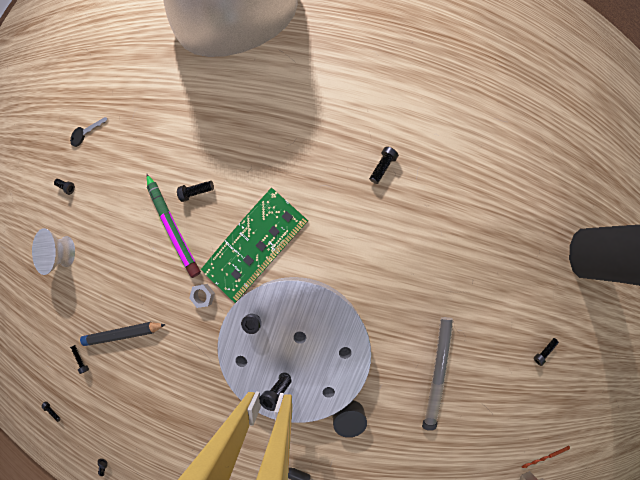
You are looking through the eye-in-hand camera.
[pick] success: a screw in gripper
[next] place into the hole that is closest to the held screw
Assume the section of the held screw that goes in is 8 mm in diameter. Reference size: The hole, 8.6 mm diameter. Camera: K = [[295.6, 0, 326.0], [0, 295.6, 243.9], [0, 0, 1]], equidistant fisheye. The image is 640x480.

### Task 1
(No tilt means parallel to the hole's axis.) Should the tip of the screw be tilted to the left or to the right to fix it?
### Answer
The tip should be tilted to the left.
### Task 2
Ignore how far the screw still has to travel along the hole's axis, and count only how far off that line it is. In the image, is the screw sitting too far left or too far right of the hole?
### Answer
Right
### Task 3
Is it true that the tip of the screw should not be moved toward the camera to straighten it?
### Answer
Yes
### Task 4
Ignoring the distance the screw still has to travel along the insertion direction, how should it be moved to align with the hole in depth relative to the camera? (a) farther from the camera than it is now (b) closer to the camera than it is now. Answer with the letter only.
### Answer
a
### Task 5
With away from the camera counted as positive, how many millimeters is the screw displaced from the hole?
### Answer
-3.3 mm
